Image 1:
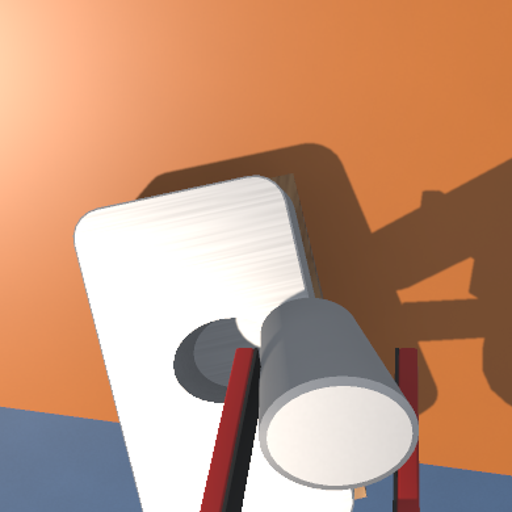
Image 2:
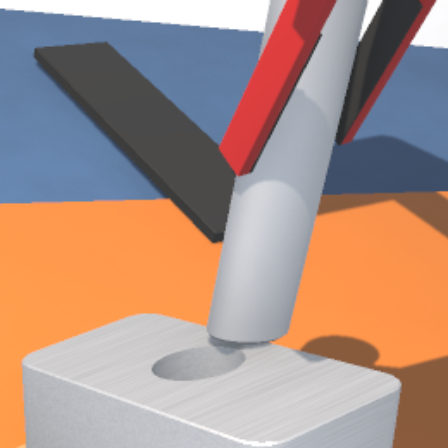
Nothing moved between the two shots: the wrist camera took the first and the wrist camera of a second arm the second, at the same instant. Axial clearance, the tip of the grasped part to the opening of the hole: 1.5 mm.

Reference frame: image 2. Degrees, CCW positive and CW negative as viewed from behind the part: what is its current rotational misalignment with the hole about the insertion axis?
-12°

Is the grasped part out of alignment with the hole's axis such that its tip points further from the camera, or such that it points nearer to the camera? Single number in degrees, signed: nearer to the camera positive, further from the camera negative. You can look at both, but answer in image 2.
-1

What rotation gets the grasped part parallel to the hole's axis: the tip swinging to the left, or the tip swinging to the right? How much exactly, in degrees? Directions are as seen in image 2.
8° right

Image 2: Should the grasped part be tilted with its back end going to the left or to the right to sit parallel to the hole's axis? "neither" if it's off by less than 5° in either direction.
Left

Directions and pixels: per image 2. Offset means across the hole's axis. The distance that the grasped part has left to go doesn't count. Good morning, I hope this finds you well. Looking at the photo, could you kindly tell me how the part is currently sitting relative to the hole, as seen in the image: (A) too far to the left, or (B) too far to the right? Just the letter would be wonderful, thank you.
B

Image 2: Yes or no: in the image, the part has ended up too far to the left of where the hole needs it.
No

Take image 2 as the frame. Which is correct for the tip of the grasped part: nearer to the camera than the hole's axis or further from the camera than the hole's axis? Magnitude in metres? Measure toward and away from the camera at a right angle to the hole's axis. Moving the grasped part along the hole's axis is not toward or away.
0.0179 m further

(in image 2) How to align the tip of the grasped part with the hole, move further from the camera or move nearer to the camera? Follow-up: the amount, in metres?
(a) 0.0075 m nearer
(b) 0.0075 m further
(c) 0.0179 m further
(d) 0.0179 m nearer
d

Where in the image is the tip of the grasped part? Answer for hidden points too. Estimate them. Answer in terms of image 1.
[309, 332]

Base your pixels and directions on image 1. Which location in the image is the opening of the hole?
[228, 360]

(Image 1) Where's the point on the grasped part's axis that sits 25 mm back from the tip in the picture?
[315, 352]

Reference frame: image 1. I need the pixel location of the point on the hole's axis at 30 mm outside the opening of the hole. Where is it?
[207, 376]

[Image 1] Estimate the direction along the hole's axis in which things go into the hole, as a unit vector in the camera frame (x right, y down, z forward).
[-0.06, -0.09, 0.99]

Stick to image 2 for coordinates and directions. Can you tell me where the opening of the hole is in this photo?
[198, 363]

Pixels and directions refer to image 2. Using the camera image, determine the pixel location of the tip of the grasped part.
[246, 333]

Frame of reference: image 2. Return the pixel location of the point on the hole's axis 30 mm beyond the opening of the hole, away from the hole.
[202, 251]

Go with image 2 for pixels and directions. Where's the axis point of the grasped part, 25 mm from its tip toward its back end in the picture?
[266, 243]

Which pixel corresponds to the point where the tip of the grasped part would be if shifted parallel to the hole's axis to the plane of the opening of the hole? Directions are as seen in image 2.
[246, 338]

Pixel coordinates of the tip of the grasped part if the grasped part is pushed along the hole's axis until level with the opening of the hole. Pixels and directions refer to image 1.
[310, 332]

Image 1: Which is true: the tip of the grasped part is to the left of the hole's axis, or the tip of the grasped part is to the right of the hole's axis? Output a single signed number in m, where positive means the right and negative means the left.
0.0205

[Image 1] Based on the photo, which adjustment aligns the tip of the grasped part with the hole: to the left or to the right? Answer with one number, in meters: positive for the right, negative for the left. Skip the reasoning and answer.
-0.0205
